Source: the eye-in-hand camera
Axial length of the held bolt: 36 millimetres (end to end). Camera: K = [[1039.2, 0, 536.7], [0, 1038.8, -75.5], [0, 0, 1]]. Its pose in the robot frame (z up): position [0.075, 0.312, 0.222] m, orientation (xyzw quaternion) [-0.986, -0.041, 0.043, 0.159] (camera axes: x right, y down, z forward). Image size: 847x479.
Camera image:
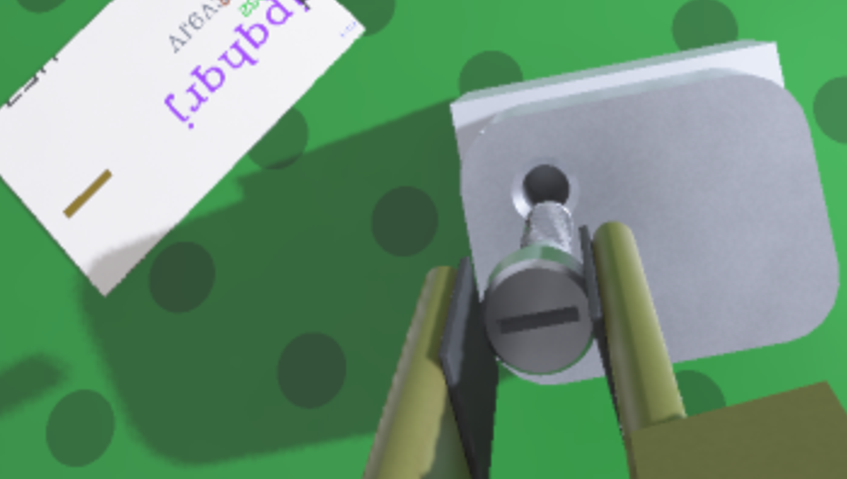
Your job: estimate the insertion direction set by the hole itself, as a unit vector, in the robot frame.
[-0.06, 0.22, -0.97]
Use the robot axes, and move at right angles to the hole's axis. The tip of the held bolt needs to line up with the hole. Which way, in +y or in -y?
+y
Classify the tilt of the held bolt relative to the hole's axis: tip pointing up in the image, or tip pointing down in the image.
Up
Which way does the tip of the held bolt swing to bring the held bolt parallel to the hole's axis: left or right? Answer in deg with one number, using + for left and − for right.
1
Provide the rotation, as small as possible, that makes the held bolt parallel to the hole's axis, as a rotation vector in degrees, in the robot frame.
[-8, 0, 1]
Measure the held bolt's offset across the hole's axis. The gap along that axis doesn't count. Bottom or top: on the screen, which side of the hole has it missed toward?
bottom
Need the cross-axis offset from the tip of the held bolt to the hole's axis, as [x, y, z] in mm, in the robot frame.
[-1.2, 2.7, 0.7]
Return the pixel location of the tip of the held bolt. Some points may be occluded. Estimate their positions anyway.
(549, 224)
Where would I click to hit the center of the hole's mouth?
(545, 190)
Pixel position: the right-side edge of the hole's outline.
(569, 190)
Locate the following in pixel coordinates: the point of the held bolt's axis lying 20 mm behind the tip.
(544, 272)
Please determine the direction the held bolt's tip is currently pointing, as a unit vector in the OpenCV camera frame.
[0.05, -0.05, 1.00]
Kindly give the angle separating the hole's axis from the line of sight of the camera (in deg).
9
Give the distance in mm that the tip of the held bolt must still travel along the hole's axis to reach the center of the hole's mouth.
Unclear from nearly end-on: probably 0 to 19 mm. A look from the side would help.
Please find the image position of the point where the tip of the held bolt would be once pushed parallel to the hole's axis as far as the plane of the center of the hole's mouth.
(550, 207)
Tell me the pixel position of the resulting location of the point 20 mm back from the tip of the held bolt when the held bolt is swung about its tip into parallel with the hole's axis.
(546, 252)
